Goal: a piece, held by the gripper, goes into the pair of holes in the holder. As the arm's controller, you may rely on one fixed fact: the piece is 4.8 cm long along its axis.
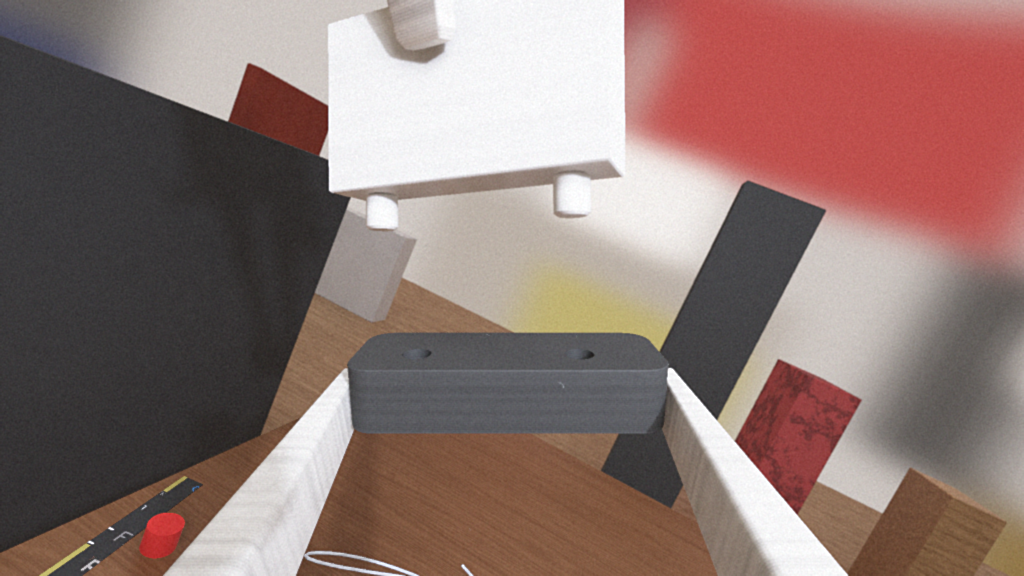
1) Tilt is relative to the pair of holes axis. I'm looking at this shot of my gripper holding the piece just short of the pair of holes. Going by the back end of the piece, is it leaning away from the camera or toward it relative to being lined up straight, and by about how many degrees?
Away from the camera, 13.2°
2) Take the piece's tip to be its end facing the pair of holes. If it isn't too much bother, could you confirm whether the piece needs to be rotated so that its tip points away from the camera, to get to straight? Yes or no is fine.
Yes
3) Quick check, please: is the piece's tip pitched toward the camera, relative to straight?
Yes
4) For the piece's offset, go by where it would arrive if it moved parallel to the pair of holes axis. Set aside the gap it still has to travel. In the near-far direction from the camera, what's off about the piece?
It's too near the camera.
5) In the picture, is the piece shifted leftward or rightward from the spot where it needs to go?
It's shifted leftward.
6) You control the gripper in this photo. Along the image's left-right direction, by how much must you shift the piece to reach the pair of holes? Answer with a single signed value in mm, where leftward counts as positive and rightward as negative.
-7.0 mm
